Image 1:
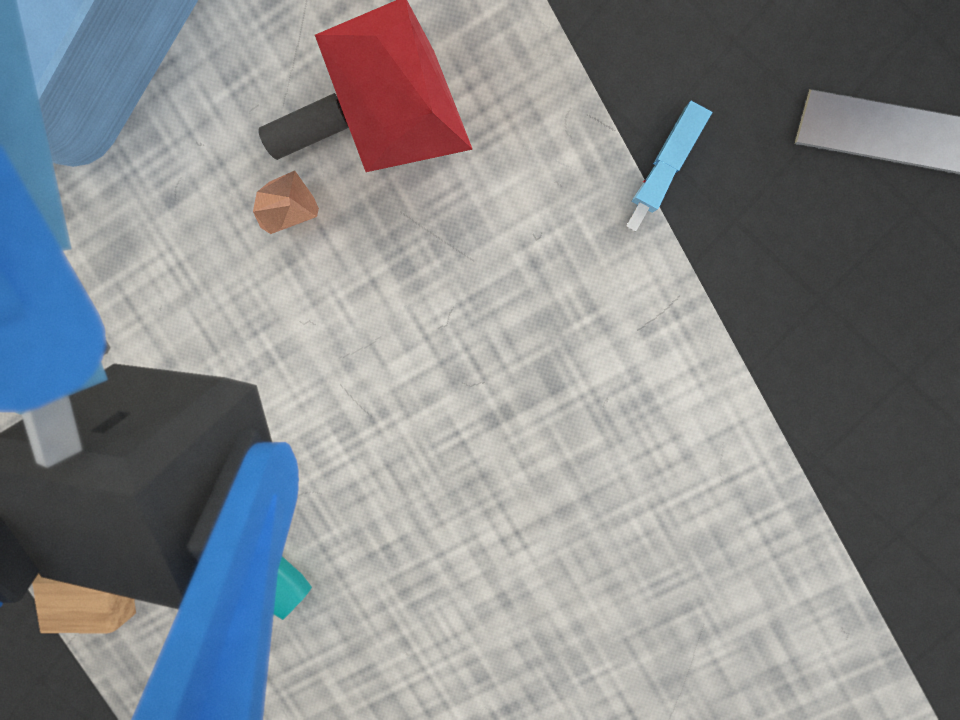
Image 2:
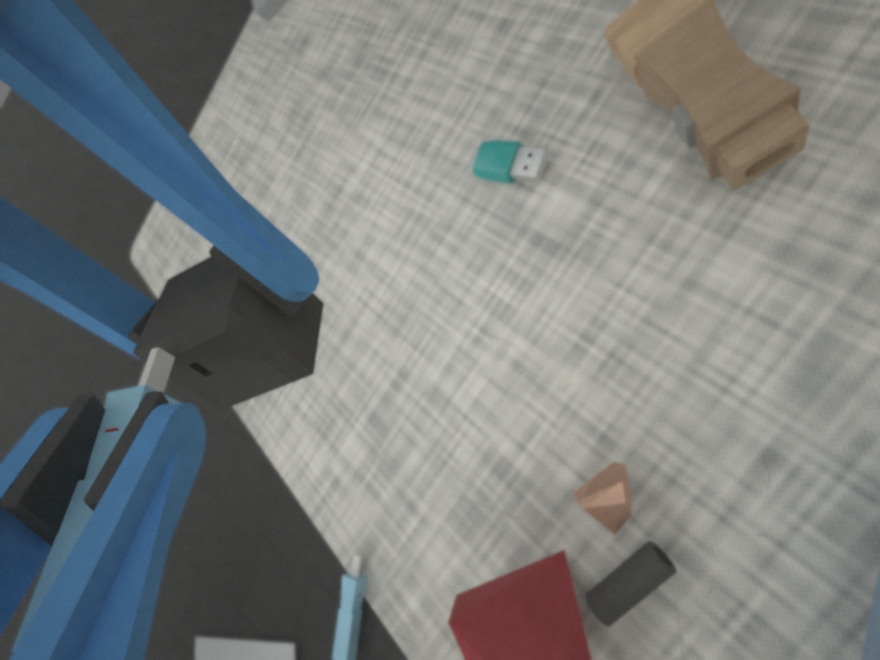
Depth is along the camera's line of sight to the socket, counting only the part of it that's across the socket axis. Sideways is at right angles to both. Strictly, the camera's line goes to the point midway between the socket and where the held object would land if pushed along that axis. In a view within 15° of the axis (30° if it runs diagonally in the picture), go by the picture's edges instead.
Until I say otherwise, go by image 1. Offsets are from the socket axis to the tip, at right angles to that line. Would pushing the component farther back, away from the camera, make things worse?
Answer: No
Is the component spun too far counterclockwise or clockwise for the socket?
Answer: Clockwise
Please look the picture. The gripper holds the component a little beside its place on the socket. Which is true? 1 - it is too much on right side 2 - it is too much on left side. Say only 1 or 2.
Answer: 2
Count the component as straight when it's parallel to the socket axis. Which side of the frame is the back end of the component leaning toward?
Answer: Right
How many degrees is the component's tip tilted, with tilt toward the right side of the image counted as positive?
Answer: -9°
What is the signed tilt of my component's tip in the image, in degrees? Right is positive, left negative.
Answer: -9°
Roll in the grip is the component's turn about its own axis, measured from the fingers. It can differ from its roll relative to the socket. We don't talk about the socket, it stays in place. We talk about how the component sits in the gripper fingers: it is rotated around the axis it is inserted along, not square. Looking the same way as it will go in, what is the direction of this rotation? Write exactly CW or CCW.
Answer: CCW
